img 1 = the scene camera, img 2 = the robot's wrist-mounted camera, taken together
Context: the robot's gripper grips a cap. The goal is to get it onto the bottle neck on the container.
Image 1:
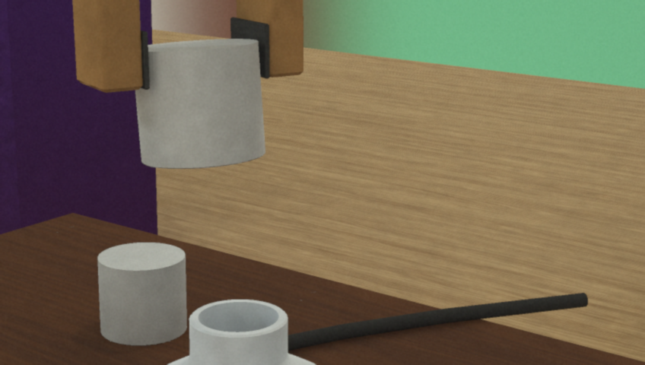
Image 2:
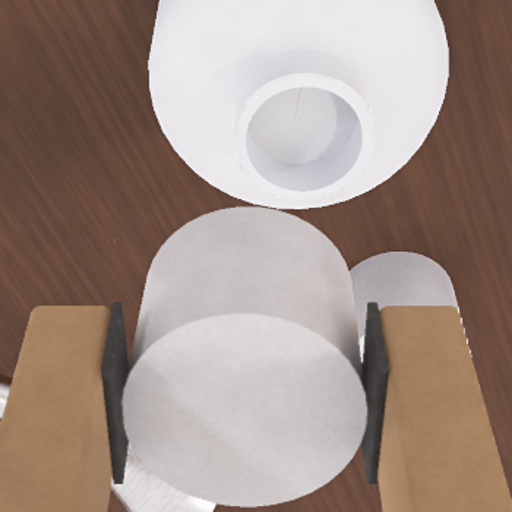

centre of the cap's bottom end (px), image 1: (203, 156)
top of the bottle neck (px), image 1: (238, 316)
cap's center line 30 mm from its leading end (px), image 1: (195, 51)
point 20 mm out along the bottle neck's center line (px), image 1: (238, 253)
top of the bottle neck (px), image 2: (304, 140)
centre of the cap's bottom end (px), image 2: (249, 298)
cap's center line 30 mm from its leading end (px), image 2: (244, 408)
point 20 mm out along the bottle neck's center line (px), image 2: (308, 190)
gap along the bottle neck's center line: 51.7 mm
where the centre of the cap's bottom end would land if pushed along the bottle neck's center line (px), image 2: (248, 149)
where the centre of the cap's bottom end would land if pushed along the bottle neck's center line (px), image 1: (206, 325)
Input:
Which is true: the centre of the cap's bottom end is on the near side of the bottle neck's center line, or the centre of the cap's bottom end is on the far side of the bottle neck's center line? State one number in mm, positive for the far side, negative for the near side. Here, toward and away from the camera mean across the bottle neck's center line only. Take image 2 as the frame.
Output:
+1.3
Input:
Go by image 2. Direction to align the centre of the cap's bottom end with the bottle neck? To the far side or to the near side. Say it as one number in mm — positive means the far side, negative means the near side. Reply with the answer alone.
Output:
-1.3
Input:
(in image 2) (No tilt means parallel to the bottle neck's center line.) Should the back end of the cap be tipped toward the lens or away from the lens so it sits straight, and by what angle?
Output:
Away from the lens, 5°
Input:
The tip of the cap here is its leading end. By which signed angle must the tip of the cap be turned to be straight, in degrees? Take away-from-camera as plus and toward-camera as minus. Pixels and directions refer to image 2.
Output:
-5°
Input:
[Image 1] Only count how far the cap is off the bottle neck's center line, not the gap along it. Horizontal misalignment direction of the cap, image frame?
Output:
left
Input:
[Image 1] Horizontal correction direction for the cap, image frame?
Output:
right
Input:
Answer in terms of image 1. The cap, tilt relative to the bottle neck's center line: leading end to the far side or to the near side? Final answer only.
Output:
near side
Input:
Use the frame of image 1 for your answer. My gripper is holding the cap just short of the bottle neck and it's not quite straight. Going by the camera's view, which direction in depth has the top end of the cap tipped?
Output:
Away from the camera
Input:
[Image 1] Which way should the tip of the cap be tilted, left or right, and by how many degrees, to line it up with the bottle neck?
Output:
Left, 4 degrees
